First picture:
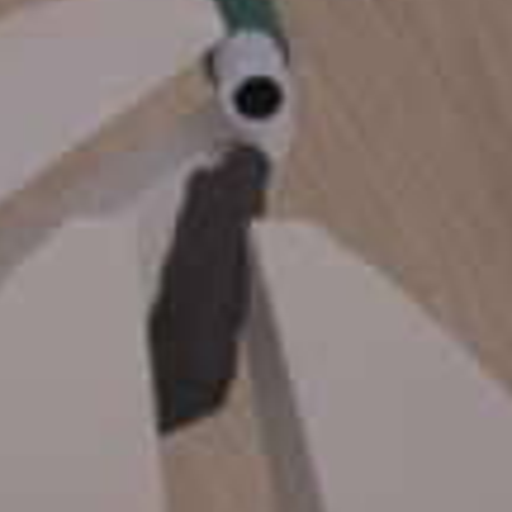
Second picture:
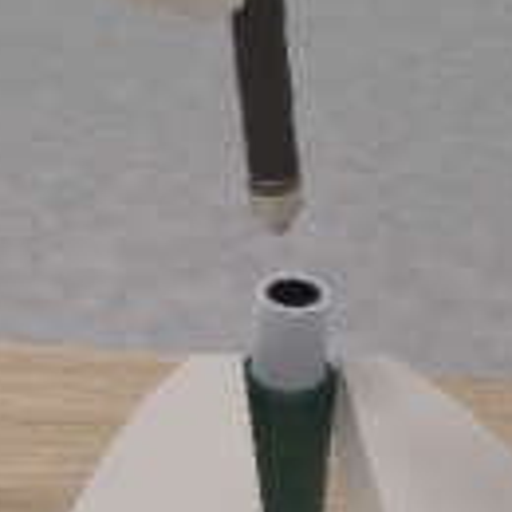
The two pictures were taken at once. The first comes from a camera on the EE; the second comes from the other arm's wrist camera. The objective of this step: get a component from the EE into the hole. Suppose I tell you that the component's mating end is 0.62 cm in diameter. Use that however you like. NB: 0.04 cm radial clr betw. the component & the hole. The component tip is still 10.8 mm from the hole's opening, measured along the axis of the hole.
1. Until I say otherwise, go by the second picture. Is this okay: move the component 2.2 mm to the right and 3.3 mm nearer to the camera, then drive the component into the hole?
No. That move goes the wrong way. Tilt the component's tail end 7° to the right and 11° further from the camera, pivoting on its tip. Move the component 2.2 mm to the right and 3.3 mm further from the camera. Then guide it straight in.
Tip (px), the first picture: [237, 135]
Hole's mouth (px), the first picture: [257, 98]
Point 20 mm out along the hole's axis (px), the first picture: [278, 173]
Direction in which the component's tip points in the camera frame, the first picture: [0.24, -0.42, 0.87]
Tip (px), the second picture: [278, 228]
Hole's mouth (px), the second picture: [293, 292]
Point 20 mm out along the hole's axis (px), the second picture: [302, 146]
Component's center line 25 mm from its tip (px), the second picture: [259, 41]
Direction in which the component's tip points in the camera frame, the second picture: [0.15, 0.78, 0.61]
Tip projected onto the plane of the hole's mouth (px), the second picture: [274, 305]
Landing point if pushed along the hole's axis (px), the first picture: [228, 96]

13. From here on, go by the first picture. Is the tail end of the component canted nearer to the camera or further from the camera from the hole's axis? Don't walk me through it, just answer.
Nearer
